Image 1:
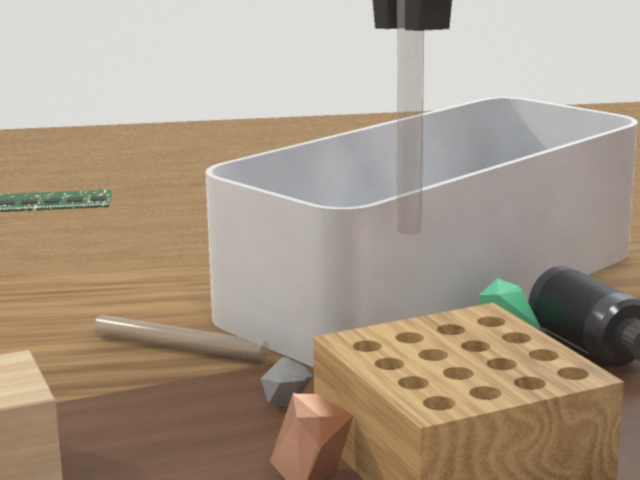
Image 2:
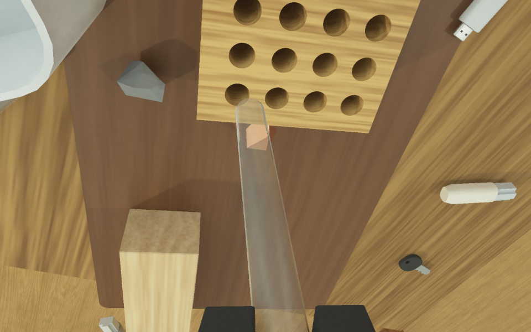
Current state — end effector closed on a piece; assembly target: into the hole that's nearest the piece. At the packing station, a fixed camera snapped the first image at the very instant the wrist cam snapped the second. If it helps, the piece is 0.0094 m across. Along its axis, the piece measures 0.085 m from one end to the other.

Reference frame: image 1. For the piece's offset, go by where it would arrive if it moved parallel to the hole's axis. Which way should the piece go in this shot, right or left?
It should go right.

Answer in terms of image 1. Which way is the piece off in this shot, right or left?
It's off to the left.

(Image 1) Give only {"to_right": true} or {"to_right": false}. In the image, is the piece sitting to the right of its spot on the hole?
{"to_right": false}
